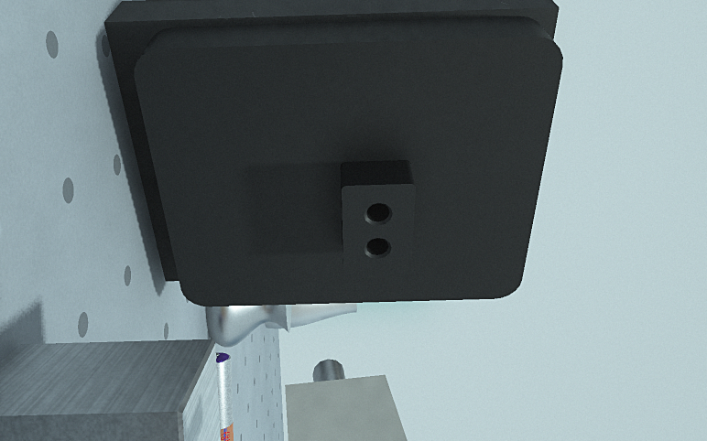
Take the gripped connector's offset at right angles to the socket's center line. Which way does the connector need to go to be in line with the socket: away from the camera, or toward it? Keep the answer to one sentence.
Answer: It needs to go away from the camera.
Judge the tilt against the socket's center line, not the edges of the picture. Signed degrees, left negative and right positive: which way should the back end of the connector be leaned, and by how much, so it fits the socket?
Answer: -7°
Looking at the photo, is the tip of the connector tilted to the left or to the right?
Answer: To the left.
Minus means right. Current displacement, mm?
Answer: 11.7 mm
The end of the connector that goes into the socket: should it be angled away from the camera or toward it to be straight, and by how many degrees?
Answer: Toward the camera, 19°
